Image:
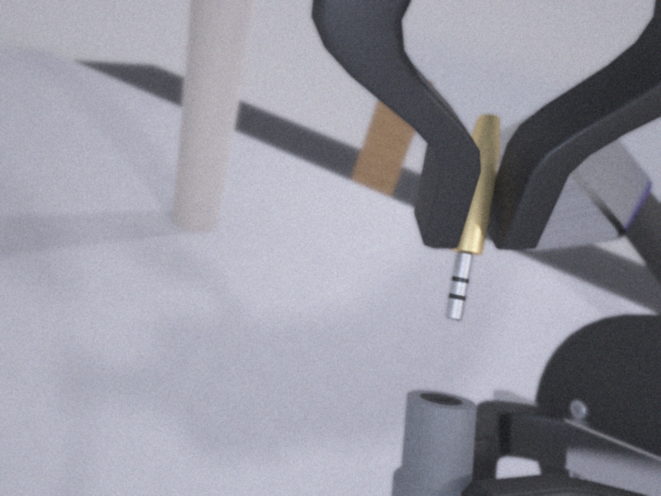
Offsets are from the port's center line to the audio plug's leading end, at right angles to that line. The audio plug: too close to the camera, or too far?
Too close
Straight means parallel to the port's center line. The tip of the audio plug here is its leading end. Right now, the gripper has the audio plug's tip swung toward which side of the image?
Left
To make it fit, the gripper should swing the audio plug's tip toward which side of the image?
Right
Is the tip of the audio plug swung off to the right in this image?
No.
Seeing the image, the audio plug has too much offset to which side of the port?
The right
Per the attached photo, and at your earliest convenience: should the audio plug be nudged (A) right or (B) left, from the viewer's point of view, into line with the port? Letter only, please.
B
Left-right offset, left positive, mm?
-1 mm
